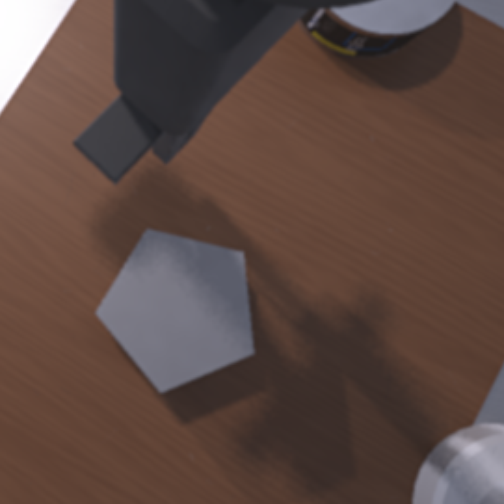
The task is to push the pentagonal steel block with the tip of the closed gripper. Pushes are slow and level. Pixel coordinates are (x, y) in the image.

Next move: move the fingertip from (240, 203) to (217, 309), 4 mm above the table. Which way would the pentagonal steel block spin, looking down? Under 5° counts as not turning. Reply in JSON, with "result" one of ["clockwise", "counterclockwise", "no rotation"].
{"result": "clockwise"}

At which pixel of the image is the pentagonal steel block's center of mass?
(176, 305)
